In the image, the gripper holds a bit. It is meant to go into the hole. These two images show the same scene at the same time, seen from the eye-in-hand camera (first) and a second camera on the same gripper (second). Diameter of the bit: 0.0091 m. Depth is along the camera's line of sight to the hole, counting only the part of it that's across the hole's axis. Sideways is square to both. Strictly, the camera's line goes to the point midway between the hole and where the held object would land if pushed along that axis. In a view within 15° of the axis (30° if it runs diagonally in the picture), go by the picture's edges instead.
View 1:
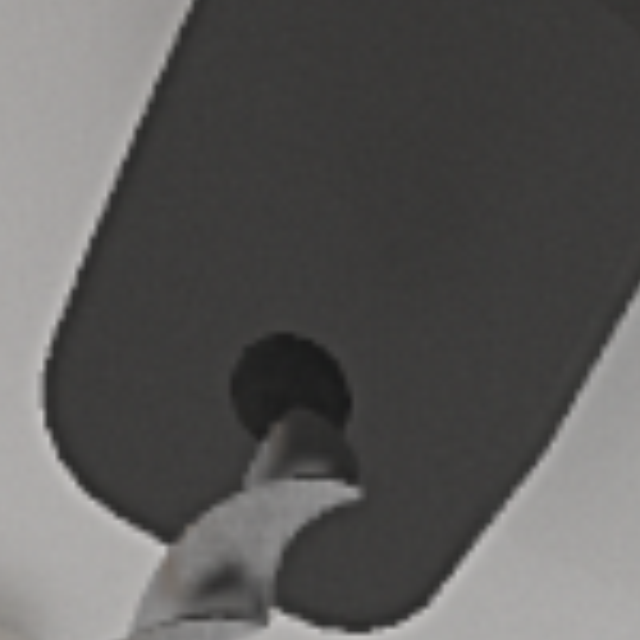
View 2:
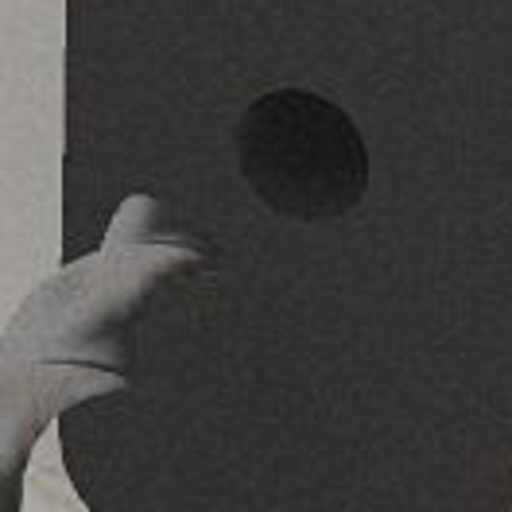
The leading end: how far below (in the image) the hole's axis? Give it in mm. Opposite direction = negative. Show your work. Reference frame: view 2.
Leading end at (175, 235), hole at (302, 156)
Gap along the axis ≈ 12.8 mm
Pushed straight in, it lands at (212, 187)
Its miss has a component of 29.0 px down in the image
Scale that way ≈ 11.83 px/mm
Offset = 29.0 / 11.83 = 2.5 mm
Answer: 2.5
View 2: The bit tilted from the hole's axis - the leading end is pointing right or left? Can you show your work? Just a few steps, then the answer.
Leading end at (175, 235)
30 mm back along its center line: (40, 386)
If it were straight, that would be at (67, 378)
The difference has a component of 29.3 px left
At about 14.44 px/mm, that's 29.3 / 14.44 = 2.0 mm
Its tail end leans asin(2.0 / 30) = 4° that way, so its leading end points right
Answer: right
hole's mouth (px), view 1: (290, 395)
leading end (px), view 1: (326, 452)
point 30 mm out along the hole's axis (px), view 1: (134, 546)
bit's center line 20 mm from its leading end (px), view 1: (240, 561)
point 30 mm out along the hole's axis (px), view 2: (221, 277)
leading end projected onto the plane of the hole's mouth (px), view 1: (383, 393)
